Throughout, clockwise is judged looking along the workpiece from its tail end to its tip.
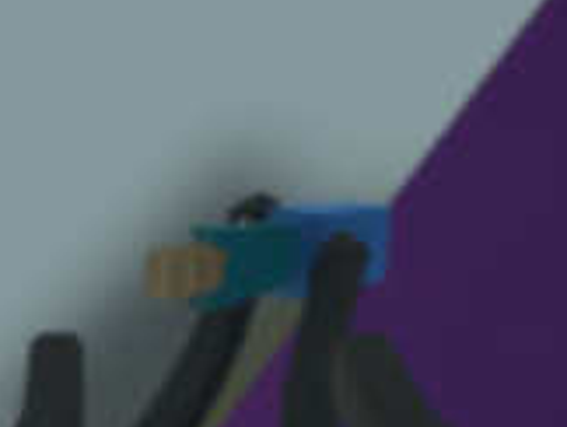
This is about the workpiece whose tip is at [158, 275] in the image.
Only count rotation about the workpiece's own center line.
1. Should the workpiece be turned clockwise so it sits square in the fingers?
No
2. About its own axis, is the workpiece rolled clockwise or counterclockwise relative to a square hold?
Clockwise
